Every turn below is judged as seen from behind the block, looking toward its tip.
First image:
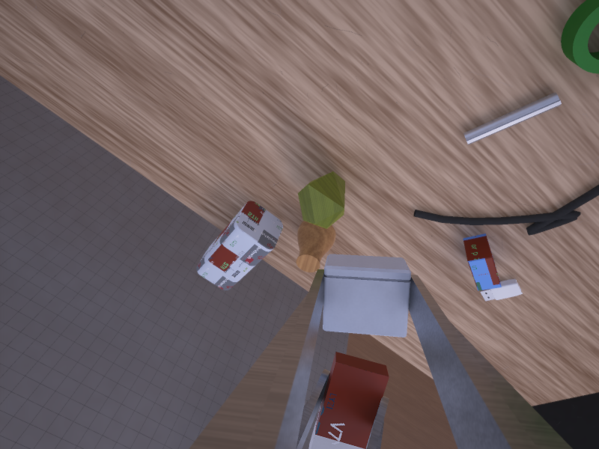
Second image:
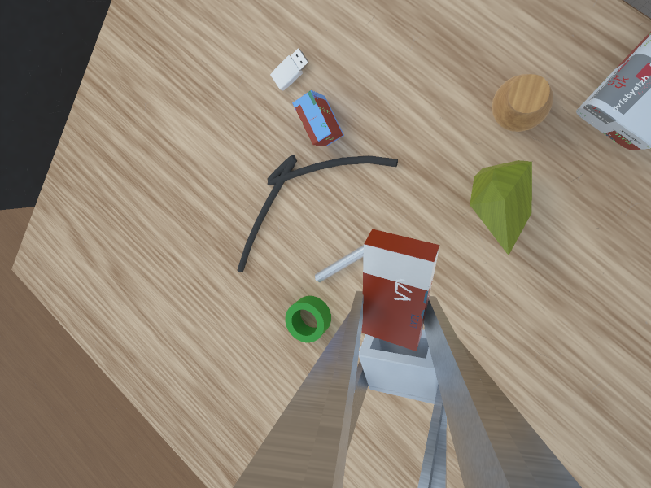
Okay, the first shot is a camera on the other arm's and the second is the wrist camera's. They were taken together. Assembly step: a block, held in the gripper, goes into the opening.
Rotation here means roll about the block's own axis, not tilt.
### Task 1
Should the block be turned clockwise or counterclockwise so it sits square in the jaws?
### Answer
Counterclockwise
